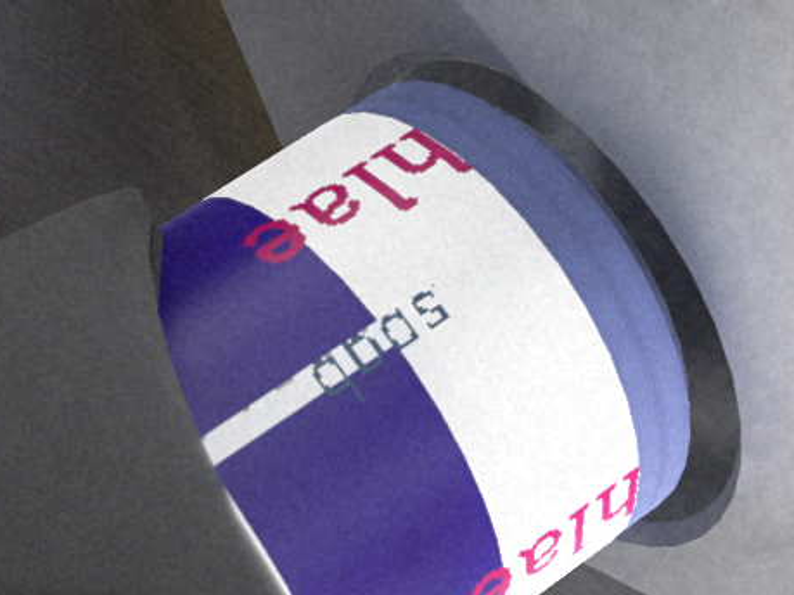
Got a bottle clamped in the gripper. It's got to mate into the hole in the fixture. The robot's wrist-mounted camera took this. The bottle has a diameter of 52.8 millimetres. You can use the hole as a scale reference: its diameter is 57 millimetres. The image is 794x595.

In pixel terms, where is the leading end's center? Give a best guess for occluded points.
(514, 300)

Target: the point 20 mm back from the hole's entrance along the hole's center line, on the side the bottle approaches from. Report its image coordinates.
(373, 413)

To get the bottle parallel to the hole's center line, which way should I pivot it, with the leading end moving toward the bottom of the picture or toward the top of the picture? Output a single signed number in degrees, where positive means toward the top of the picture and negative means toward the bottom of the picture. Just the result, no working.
0.0

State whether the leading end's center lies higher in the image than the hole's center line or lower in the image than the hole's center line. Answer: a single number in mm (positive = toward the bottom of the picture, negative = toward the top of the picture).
-1.5

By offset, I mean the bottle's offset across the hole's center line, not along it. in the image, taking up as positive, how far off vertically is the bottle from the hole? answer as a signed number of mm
+1.5 mm

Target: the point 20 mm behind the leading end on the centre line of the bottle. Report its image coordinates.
(368, 399)

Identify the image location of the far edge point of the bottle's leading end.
(438, 353)

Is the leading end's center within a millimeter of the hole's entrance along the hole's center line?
yes

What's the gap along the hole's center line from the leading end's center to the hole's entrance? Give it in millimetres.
0.2 mm

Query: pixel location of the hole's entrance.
(517, 315)

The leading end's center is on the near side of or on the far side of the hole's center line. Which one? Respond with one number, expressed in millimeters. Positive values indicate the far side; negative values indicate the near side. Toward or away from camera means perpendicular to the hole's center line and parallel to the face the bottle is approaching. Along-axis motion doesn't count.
-1.6

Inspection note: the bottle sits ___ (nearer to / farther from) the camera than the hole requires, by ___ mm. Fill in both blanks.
Nearer to, 1.6 mm

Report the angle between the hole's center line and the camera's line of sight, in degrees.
62.7

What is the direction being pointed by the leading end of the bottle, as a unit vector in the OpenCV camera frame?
[0.81, -0.55, 0.19]

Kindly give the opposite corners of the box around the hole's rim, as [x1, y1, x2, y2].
[354, 71, 722, 532]

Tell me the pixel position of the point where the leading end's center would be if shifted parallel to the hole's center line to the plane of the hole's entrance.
(515, 299)

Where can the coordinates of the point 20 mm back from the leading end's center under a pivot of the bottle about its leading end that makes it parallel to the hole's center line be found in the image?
(368, 399)

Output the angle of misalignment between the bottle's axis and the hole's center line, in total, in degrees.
0.0
